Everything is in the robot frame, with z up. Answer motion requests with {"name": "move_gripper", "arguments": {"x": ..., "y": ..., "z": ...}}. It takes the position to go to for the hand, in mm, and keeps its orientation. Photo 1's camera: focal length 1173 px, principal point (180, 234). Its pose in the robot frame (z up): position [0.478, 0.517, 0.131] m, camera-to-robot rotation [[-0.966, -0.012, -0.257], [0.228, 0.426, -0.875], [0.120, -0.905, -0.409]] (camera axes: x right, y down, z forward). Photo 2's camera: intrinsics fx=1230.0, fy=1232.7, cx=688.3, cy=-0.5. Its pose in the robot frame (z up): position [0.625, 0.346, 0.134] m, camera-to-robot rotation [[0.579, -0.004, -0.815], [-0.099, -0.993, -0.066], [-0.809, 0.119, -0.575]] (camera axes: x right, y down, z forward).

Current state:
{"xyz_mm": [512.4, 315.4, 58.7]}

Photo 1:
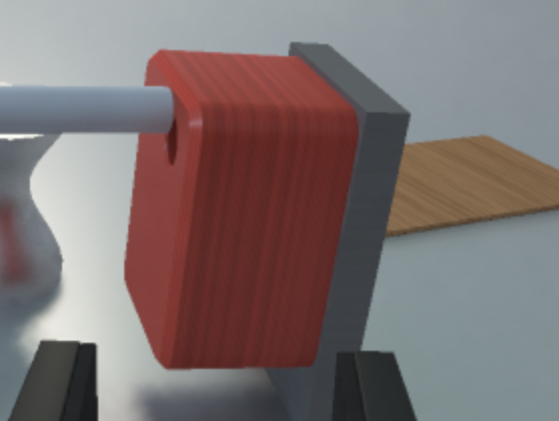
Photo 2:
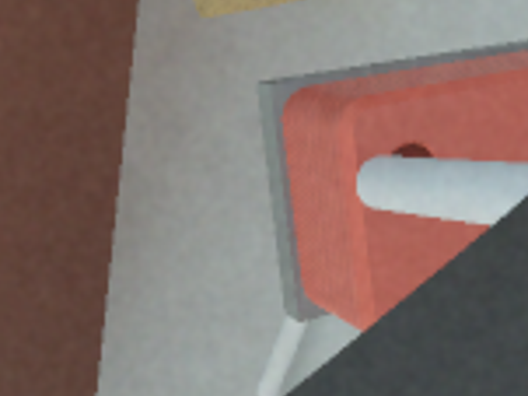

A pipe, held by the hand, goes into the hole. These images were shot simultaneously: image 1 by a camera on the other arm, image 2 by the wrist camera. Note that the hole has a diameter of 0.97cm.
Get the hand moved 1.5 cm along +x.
{"name": "move_gripper", "arguments": {"x": 527.4, "y": 315.4, "z": 58.7}}
